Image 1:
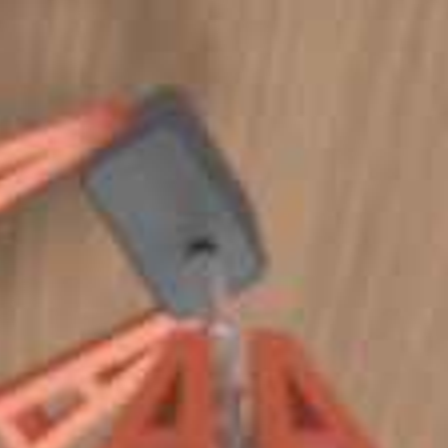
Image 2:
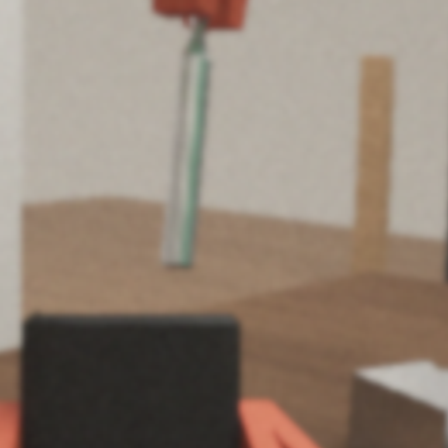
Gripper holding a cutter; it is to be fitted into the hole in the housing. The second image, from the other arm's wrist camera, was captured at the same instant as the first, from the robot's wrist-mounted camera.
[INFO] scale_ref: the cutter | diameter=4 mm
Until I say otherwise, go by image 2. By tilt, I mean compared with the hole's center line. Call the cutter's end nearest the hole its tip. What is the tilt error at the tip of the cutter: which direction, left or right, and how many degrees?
Left, 5°
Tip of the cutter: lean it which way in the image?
Right
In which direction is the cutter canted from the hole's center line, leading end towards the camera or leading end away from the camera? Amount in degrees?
0°
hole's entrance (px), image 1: [202, 255]
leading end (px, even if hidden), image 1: [203, 265]
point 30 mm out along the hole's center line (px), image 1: [206, 319]
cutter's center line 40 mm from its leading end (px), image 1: [228, 396]
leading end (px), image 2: [176, 267]
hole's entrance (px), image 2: [176, 314]
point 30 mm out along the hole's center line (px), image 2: [176, 75]
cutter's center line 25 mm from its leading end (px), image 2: [194, 70]
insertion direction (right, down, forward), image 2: [-0.01, 1.00, -0.05]
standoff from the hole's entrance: 5.7 mm
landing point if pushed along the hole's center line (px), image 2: [176, 314]
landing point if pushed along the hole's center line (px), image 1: [202, 255]
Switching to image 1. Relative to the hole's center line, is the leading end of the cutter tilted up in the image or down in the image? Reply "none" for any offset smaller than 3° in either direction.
up
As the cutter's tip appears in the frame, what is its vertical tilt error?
Tip tilted up
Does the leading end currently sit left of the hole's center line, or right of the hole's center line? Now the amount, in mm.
right, 0.1 mm
